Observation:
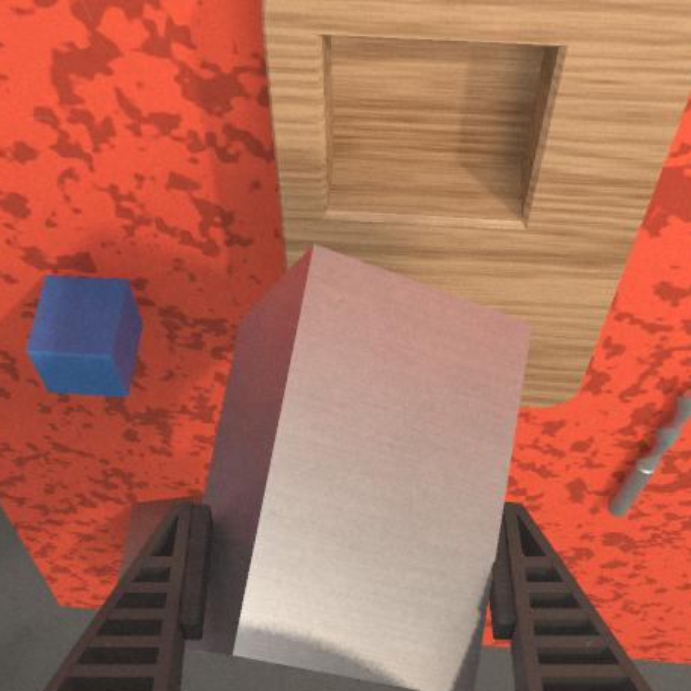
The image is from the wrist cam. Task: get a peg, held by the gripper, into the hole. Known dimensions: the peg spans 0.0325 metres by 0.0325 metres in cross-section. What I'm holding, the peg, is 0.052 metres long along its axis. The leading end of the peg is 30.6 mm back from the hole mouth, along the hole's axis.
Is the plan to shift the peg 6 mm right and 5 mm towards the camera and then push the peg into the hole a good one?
Not yet. Tilt the peg's back end 6° right and 16° towards the camera, pivoting on its leading end. Roll it 26° counterclockwise, as seen from its back end. Then make that move, and guide it straight in.
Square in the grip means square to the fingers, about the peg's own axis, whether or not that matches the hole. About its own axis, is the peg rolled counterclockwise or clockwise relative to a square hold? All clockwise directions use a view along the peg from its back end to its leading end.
clockwise
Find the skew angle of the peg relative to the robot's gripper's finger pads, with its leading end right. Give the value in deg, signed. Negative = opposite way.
10
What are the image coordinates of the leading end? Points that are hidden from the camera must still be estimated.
[376, 321]
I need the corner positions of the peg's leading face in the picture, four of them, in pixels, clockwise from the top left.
[314, 243], [532, 323], [423, 379], [240, 319]
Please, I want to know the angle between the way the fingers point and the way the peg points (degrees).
29°
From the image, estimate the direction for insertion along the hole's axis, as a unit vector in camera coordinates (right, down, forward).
[0.08, -0.90, 0.42]
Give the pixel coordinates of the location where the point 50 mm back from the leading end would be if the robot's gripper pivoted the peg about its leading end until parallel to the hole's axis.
[351, 646]
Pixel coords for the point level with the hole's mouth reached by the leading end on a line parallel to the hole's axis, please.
[388, 167]
